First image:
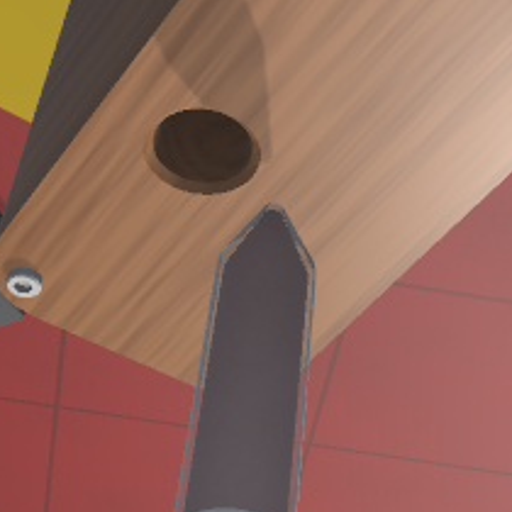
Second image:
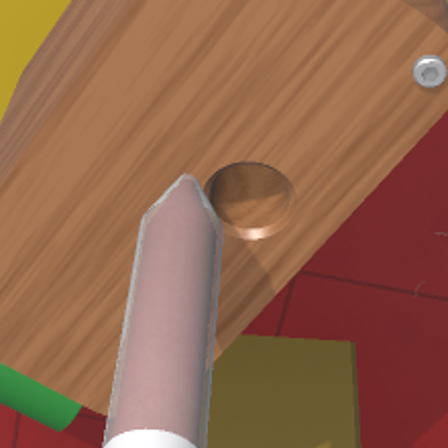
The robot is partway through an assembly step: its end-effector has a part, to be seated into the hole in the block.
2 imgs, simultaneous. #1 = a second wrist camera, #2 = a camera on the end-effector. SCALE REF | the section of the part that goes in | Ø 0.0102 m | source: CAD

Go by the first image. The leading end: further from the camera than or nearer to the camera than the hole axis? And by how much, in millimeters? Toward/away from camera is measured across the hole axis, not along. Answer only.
4 mm further
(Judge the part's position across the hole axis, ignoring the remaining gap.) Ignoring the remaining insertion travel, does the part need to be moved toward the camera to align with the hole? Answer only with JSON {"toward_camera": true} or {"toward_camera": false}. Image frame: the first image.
{"toward_camera": true}
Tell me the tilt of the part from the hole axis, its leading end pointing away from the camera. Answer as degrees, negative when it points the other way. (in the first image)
5
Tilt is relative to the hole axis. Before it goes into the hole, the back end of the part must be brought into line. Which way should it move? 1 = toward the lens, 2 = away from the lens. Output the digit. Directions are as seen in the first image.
2
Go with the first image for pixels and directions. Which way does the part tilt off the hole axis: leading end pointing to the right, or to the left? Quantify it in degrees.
1 degree right
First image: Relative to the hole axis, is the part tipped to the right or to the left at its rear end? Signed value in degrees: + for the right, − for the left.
-1
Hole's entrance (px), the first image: (201, 152)
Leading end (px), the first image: (273, 212)
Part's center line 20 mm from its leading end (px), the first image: (256, 351)
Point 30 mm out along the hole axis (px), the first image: (162, 383)
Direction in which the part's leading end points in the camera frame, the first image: [0.06, -0.54, 0.84]
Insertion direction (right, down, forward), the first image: [0.05, -0.62, 0.79]
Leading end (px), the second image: (187, 181)
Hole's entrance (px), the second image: (249, 201)
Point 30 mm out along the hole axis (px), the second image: (237, 367)
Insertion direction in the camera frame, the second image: [0.06, -0.47, 0.88]
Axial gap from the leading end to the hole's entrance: 3 mm
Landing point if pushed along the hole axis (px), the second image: (190, 166)
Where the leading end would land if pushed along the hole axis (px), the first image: (275, 189)
